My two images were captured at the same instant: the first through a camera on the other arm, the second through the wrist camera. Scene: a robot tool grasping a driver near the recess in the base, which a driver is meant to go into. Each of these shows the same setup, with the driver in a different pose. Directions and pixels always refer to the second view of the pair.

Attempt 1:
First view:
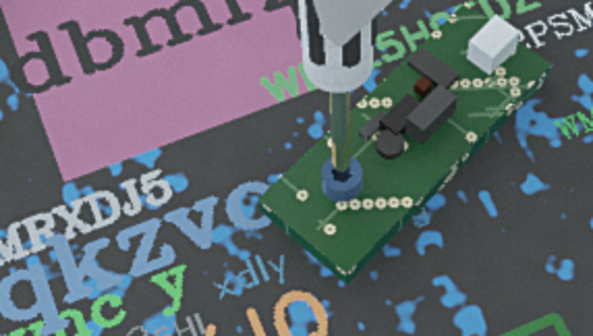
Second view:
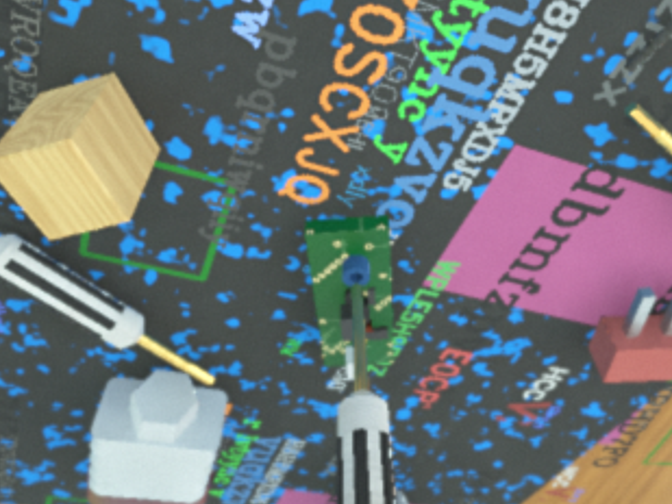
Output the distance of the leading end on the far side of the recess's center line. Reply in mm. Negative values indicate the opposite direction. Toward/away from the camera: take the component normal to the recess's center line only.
0.0
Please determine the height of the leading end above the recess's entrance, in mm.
3.0 mm

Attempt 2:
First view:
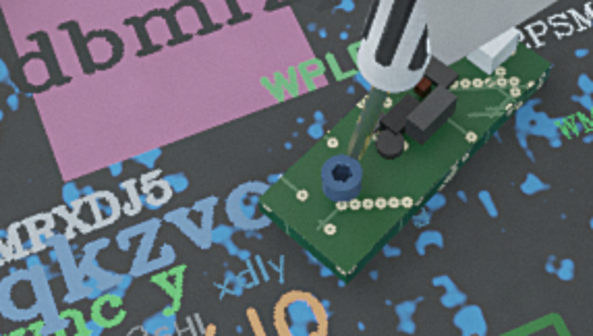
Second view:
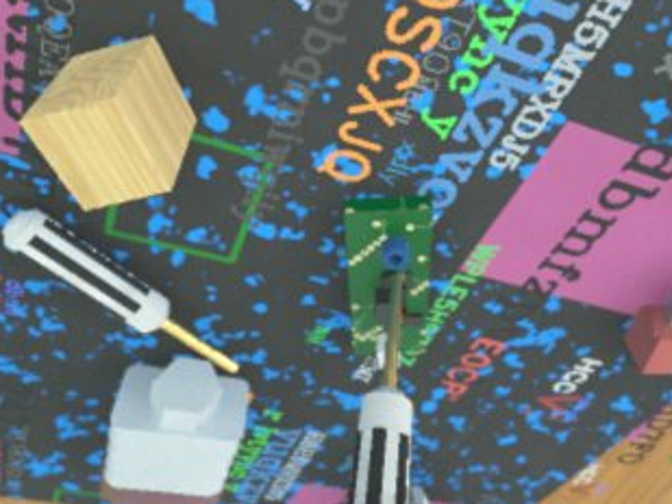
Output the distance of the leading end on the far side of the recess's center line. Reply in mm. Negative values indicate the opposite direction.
4.0
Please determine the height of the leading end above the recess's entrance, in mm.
1.9 mm

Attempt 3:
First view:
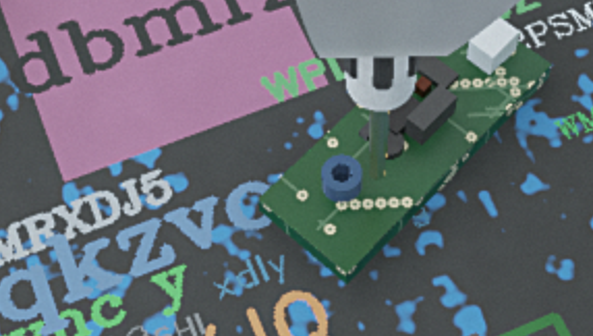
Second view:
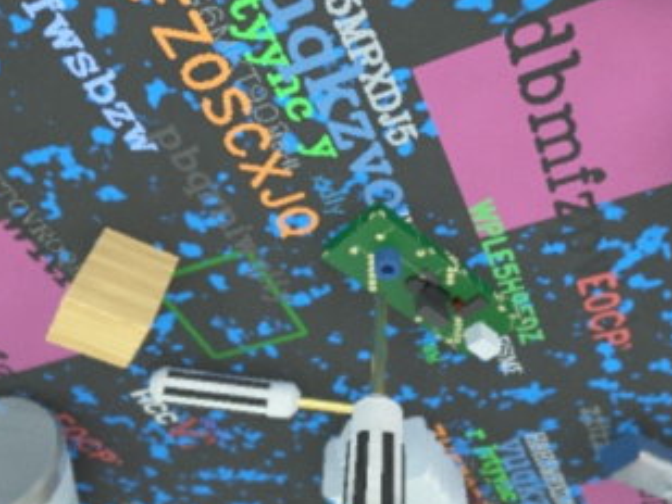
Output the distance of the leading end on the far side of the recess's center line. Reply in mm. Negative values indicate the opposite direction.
6.4
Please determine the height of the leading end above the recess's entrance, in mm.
2.5 mm

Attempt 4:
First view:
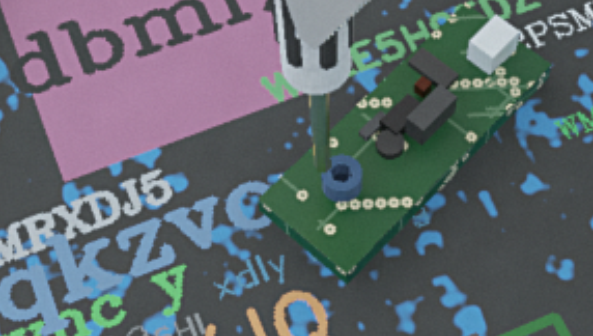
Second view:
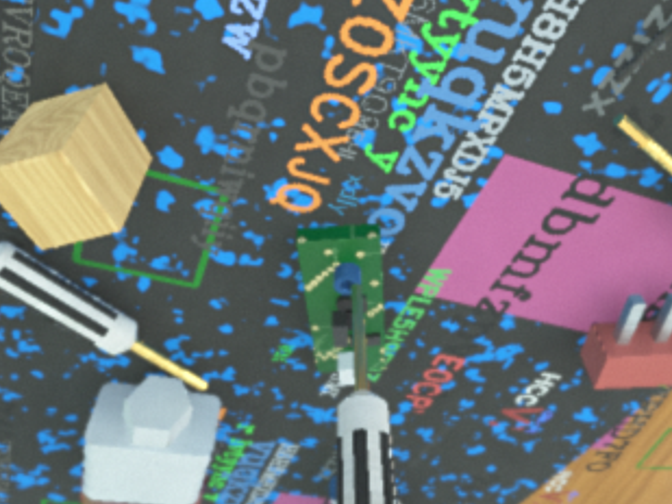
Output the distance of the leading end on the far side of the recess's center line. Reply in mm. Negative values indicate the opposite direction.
-2.3
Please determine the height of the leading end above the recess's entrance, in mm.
2.5 mm

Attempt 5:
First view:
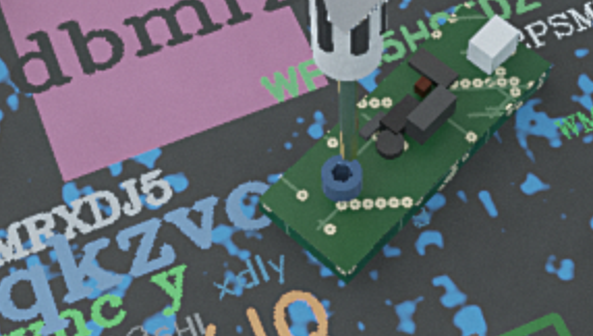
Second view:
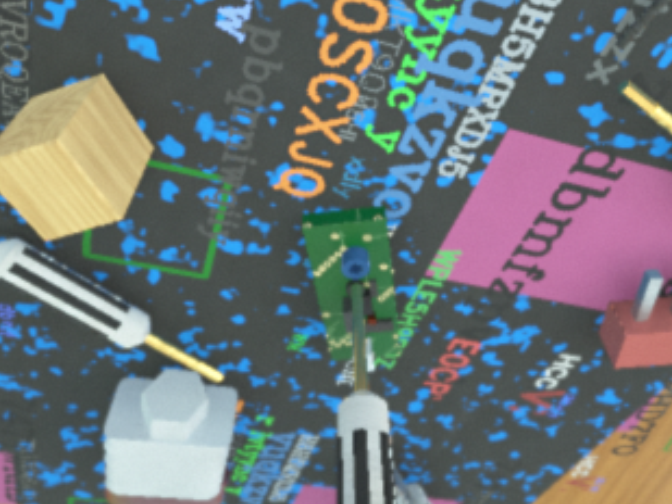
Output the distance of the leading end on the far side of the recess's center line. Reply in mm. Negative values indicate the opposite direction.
2.0
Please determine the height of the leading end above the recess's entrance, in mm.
4.1 mm
